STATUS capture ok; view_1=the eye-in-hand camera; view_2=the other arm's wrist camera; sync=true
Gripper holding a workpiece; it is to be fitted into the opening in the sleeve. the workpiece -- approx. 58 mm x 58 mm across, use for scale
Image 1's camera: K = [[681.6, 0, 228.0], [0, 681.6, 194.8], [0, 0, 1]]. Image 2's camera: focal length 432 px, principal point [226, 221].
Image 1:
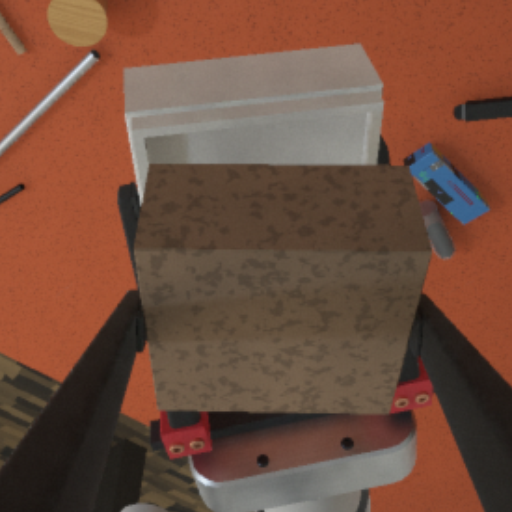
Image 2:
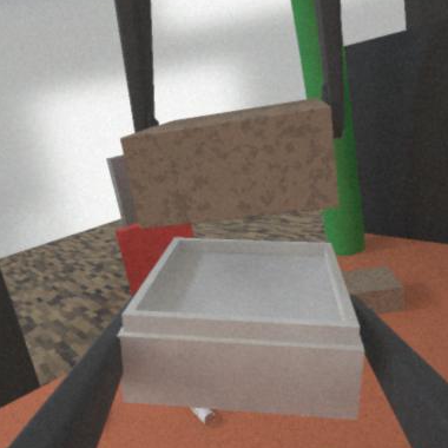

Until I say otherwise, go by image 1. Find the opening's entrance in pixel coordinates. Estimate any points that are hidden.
[261, 210]
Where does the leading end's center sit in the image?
[274, 253]
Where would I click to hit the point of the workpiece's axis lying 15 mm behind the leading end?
[275, 299]
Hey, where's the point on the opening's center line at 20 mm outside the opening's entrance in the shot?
[273, 260]
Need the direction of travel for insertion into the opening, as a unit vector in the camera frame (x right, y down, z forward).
[-0.12, -0.64, 0.75]
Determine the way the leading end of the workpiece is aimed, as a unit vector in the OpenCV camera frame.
[0.03, -0.66, 0.75]
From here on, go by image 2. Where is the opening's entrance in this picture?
[245, 272]
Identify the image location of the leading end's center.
[245, 194]
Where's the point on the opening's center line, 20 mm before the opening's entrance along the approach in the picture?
[246, 217]
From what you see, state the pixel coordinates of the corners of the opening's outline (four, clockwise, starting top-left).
[179, 239], [324, 244], [347, 321], [134, 310]
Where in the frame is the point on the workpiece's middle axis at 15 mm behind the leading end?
[239, 151]
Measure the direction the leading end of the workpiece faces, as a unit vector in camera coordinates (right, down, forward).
[0.16, 0.95, 0.28]
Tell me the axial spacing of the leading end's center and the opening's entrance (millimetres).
25.8
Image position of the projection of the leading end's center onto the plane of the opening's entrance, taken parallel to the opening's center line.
[245, 262]
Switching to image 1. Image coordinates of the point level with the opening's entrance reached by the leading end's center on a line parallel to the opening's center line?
[258, 188]
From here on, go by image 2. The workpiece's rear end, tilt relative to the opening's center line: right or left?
Left
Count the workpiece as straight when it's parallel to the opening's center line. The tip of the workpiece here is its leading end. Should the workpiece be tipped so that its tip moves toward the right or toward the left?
Its tip should move toward the left.
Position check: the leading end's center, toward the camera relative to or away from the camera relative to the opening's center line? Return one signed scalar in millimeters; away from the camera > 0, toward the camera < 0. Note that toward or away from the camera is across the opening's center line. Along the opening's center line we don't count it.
8.6
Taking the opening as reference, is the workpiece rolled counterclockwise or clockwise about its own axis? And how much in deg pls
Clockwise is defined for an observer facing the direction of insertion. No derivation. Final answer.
2° clockwise
